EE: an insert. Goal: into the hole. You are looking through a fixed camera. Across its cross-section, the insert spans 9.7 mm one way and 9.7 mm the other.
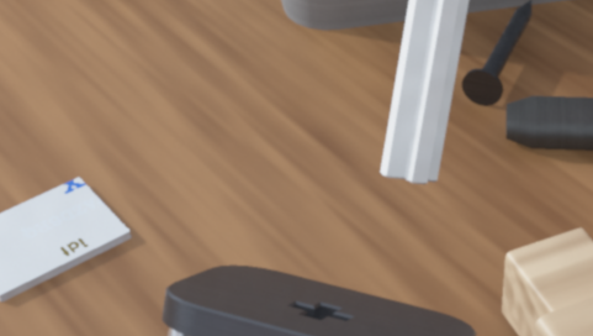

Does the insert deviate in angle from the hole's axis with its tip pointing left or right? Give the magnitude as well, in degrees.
1° right

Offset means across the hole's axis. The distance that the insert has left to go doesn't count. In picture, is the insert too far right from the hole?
Yes

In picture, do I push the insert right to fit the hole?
No
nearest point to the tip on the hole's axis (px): (344, 174)
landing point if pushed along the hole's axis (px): (384, 310)
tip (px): (408, 178)

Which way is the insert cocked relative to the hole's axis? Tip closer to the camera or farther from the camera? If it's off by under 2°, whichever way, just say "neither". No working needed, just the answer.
neither
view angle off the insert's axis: 81°
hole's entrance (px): (320, 311)

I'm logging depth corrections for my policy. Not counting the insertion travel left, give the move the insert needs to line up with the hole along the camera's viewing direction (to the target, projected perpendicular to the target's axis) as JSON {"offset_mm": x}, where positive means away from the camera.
{"offset_mm": -8.3}
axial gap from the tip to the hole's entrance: 24.3 mm
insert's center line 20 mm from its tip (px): (427, 65)
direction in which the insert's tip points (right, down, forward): [-0.16, 0.97, 0.20]
